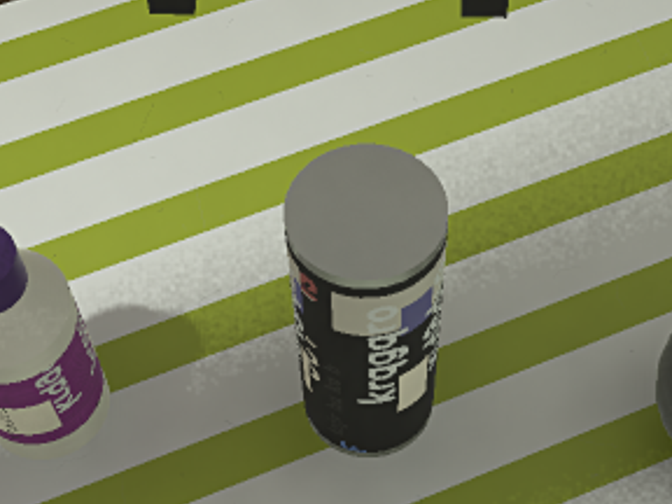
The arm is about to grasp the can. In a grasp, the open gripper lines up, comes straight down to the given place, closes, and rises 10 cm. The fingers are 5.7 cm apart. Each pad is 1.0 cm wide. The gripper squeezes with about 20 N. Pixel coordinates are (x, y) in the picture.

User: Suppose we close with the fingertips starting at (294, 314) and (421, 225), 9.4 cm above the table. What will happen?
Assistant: It's held firmly, and lifts cleanly.
